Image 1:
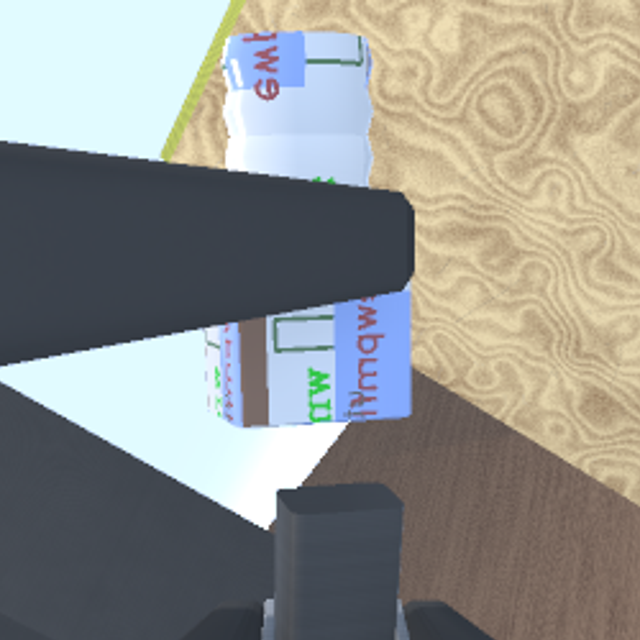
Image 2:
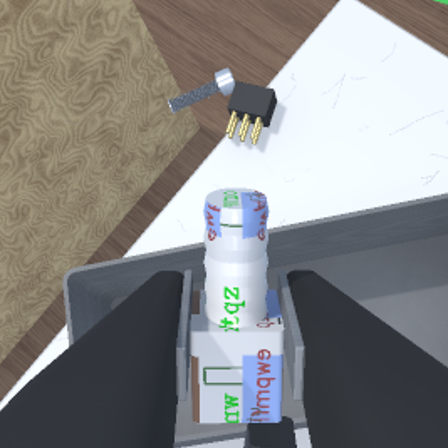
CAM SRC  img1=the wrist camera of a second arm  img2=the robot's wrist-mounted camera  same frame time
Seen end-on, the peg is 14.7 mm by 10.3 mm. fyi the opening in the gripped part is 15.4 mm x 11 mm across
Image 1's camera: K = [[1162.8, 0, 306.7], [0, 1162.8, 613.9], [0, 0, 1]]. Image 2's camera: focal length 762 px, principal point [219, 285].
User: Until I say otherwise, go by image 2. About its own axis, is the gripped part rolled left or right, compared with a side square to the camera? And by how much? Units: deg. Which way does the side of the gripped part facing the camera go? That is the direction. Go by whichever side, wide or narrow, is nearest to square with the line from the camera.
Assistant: 1 degree right
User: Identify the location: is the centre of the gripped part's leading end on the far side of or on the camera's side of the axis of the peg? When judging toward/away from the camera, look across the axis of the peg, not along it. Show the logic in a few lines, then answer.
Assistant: Image 2: leading end at [235, 396], peg at [271, 431]
Image 1: leading end at [306, 413], peg at [339, 497]
Let g be the gap along the axis, d the offset away from image 2's camera, and s the offset to the right in image 2
s ≈ -8.9 mm
In image 2 it looks 5.8 mm out along the axis: 0.87 g + 0.5 d + 0.01 s = 5.8
In image 1 it looks -4.6 mm across the axis (right is positive): 0.98 d + 0.21 s = -4.6
Solving: g = 8.4 mm, d = -2.8 mm
Answer: Camera's side
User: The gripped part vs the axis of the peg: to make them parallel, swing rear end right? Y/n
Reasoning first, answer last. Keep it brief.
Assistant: Leading end at [235, 396]
30 mm back along its center line: [236, 264]
If it were straight, that would be at [254, 264]
The difference has a component of 18.6 px left
At about 4.99 px/mm, that's 18.6 / 4.99 = 3.7 mm
Its rear end leans asin(3.7 / 30) = 7° that way, so its leading end points right
Answer: Yes
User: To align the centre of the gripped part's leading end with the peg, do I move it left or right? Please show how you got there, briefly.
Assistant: Leading end at [235, 396], peg at [271, 431]
Gap along the axis ≈ 8.5 mm
Pushed straight on, it lands at [230, 430]
Its miss has a component of 40.6 px left
Scale that way ≈ 4.58 px/mm
Offset = 40.6 / 4.58 = 8.9 mm
Answer: Right
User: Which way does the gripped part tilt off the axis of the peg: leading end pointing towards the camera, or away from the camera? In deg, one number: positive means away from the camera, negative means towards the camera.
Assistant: 2
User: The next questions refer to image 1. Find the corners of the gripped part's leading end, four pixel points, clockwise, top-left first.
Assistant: [206, 410], [365, 399], [414, 417], [238, 430]
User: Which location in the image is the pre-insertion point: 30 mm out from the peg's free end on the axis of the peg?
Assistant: [348, 250]
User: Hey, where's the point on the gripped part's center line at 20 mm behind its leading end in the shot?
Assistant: [302, 251]
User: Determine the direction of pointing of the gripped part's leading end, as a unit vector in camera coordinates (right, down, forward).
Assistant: [0.03, 0.95, 0.31]
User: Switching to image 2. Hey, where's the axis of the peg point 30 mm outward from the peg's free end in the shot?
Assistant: [292, 305]
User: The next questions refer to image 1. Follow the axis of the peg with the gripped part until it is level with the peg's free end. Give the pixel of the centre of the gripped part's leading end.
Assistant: [305, 476]
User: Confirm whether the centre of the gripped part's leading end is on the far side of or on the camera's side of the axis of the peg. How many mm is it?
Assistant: 8.2 mm to the far side
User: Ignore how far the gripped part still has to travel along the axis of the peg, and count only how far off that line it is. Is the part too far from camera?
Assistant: Yes
